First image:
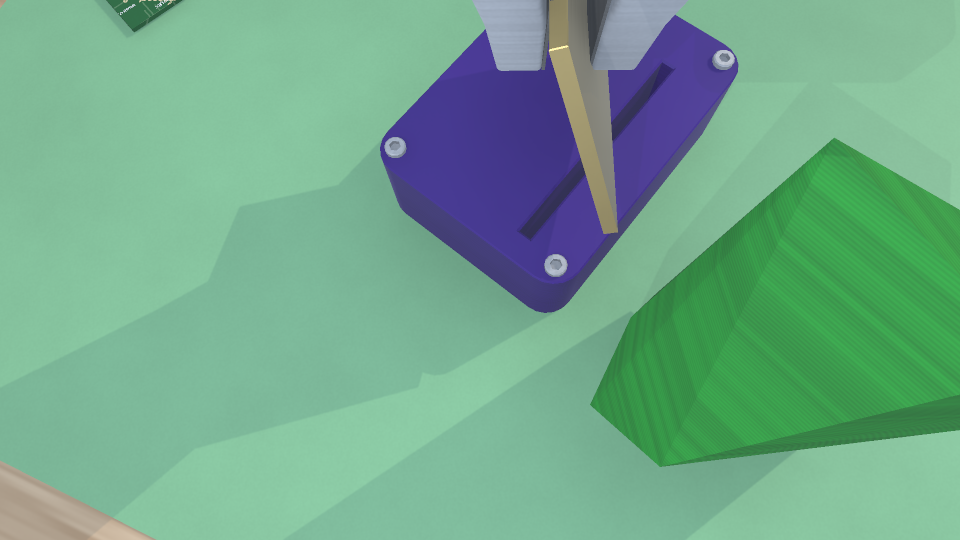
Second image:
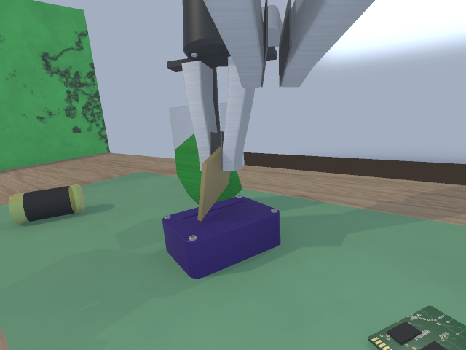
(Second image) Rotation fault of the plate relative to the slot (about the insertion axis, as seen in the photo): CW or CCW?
CCW
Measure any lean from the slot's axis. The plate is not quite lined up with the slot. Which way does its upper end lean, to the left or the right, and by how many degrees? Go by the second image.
To the right, 10°
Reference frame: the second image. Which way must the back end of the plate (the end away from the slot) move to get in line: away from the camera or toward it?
Away from the camera
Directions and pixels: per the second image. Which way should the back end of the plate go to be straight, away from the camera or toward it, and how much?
Away from the camera, 19 degrees.
